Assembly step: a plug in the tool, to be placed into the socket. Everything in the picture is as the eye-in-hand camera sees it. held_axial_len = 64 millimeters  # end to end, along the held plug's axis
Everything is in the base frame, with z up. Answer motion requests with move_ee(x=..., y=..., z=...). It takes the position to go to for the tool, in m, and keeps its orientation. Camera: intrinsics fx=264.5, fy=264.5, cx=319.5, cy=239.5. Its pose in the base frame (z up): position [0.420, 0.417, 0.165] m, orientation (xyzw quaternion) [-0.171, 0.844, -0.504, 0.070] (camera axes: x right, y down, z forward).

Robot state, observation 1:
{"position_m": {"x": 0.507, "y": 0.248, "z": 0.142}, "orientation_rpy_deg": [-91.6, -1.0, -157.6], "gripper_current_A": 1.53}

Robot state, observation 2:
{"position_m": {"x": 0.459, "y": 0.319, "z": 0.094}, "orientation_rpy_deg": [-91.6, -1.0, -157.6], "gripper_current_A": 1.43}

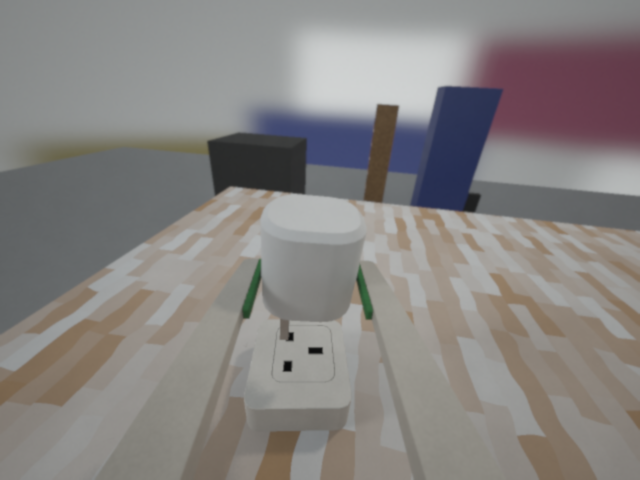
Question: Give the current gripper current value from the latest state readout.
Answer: 1.43 A
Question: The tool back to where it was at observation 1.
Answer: move_ee(x=0.507, y=0.248, z=0.142)
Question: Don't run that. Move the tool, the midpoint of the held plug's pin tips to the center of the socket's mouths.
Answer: move_ee(x=0.462, y=0.309, z=0.056)
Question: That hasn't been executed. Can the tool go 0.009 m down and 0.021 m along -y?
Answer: move_ee(x=0.459, y=0.298, z=0.085)
